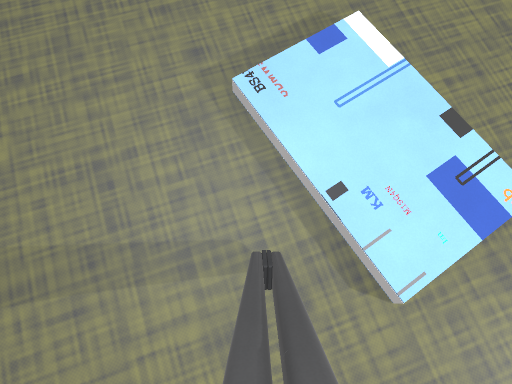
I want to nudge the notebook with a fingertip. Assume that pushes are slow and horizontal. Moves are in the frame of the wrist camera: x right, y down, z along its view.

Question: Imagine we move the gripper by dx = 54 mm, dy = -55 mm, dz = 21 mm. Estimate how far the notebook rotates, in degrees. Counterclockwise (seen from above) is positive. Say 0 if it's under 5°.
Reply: 0
